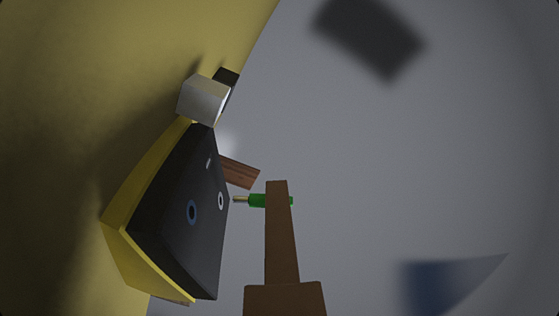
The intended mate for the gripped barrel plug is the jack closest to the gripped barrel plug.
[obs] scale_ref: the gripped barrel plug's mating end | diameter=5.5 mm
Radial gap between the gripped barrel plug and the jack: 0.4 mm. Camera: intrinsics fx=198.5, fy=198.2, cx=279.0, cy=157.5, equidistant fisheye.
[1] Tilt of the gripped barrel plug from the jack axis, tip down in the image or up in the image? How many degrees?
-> Up, 5.1 degrees
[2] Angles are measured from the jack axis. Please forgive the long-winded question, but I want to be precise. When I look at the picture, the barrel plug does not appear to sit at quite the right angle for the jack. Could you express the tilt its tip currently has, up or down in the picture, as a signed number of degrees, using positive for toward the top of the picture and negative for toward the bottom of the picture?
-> +5.1°
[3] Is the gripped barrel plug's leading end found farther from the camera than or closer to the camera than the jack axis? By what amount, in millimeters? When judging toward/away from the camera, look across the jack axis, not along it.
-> Can't tell exactly from this view: somewhere between 9.0 mm closer and 2.0 mm farther. I'd look again from closer, or from another side.
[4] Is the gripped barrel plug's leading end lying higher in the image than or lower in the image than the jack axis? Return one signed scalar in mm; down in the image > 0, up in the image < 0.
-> -0.6
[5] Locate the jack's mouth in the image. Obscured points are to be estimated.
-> (220, 200)
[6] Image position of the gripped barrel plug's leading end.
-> (233, 199)
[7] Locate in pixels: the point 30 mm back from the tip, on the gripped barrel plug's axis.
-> (278, 201)
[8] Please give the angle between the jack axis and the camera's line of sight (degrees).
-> 74.6 degrees
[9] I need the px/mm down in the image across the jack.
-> 1.5
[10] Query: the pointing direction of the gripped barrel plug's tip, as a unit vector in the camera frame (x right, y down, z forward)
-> [-1.00, -0.03, -0.04]
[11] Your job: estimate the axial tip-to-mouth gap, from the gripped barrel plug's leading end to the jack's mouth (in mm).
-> 8.3 mm
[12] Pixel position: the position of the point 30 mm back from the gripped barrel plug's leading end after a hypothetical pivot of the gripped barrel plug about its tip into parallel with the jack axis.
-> (278, 197)
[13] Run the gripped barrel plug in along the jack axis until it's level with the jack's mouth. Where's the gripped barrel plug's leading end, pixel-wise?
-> (220, 199)
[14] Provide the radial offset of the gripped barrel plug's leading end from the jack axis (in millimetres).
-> 1.0 mm
